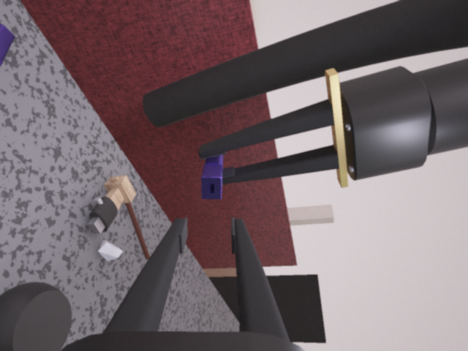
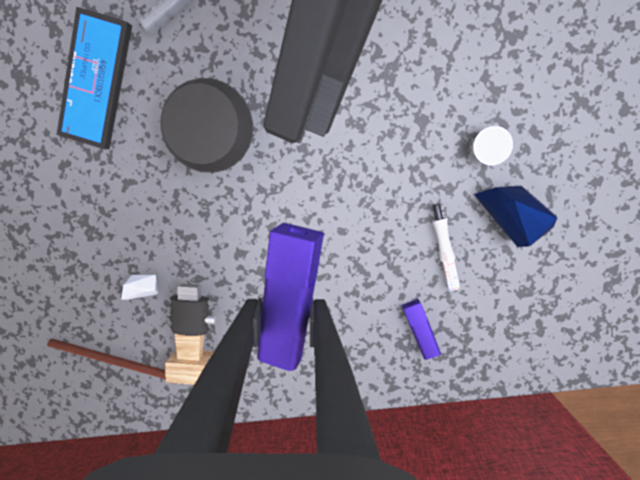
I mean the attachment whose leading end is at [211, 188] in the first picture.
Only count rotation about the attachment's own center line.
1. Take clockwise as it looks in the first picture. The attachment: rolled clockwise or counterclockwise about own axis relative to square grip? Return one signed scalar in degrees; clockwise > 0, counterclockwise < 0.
+18
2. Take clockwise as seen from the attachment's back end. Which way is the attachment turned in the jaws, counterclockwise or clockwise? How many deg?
18° counterclockwise
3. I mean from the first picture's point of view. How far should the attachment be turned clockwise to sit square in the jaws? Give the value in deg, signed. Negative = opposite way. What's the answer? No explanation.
-18
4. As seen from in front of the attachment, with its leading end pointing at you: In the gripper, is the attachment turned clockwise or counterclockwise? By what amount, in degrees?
18° clockwise
